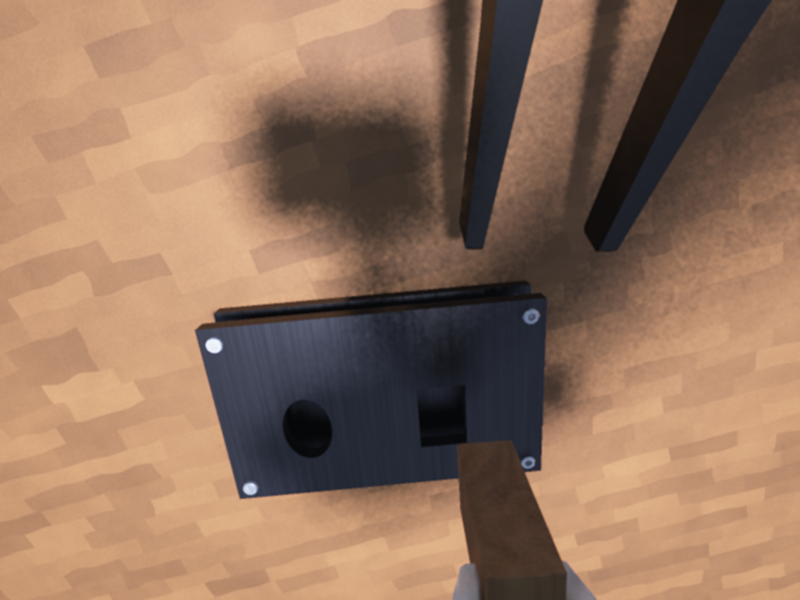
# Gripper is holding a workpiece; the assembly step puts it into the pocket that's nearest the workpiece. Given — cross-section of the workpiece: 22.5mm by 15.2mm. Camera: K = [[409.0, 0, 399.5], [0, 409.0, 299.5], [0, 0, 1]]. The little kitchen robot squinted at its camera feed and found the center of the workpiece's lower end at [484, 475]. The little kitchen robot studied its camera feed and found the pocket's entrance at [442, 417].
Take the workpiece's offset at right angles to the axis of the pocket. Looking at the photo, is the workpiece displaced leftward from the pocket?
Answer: No

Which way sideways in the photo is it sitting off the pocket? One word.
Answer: right

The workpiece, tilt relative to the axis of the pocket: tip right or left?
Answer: Right

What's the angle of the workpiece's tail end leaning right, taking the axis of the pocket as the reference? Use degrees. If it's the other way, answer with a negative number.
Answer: -1.6

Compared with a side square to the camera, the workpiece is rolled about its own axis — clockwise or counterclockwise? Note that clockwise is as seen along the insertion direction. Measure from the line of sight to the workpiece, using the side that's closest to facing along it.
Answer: Clockwise

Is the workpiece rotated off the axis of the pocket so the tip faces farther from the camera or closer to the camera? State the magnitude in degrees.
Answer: Farther, 2.3°

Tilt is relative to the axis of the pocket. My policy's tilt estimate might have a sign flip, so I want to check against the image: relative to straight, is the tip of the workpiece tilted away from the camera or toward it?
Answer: The tip is tilted away from the camera.

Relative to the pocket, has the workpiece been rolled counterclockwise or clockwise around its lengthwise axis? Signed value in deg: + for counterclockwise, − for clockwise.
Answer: 0.0
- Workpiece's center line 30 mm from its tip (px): [512, 572]
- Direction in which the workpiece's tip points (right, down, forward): [0.00, -0.29, 0.96]
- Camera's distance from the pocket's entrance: 15.3 cm
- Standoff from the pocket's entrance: 30.9 mm
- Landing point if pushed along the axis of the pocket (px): [464, 412]
